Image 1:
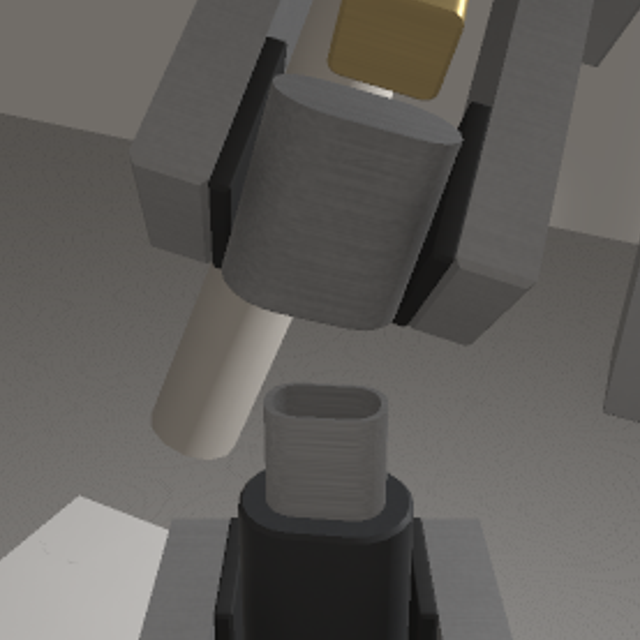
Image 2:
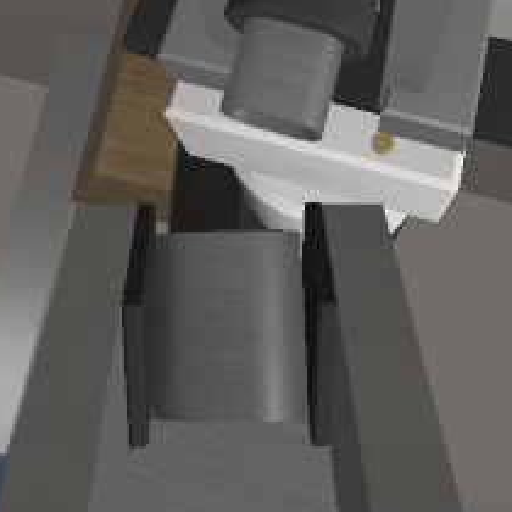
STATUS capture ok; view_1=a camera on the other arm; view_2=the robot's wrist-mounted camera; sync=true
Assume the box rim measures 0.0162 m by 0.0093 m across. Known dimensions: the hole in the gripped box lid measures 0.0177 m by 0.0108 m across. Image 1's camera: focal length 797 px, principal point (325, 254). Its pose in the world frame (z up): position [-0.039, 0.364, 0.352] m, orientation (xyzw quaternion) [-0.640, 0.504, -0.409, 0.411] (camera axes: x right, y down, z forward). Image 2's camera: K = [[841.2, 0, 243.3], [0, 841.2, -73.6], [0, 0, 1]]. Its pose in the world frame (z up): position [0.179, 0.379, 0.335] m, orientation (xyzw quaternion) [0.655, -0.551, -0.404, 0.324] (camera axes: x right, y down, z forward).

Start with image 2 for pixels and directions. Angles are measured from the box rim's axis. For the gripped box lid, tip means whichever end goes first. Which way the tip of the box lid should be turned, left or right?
It should be turned to the right.
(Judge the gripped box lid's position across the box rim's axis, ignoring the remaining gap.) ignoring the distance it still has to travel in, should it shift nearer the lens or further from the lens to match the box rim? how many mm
nearer the lens, 3.2 mm
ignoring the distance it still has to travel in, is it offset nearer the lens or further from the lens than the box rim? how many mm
further from the lens, 3.2 mm
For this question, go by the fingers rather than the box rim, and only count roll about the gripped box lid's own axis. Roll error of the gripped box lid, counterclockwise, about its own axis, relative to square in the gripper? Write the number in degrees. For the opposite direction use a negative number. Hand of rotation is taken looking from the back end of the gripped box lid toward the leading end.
11.9
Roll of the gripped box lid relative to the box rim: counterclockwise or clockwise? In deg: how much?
11.3 deg counterclockwise
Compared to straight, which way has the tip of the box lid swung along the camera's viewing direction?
Toward the camera
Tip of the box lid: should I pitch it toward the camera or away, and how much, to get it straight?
Away, 3.5°
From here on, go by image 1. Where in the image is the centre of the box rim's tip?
(325, 401)
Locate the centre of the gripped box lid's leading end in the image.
(308, 290)
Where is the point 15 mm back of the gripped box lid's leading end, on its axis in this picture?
(346, 176)
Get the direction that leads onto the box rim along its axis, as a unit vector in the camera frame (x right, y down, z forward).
[0.00, 0.94, 0.33]
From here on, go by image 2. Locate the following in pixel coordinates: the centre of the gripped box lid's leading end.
(228, 233)
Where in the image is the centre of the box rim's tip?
(270, 123)
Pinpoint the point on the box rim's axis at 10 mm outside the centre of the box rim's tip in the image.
(252, 188)
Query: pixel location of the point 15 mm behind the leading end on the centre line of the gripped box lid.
(229, 347)
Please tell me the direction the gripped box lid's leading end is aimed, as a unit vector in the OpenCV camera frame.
[-0.02, -0.92, 0.39]
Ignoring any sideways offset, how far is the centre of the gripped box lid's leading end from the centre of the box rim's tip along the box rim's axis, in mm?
16.6 mm
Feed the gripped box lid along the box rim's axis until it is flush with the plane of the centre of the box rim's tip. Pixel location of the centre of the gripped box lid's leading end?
(258, 125)
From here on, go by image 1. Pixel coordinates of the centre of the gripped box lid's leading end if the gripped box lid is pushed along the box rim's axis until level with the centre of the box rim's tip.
(309, 413)
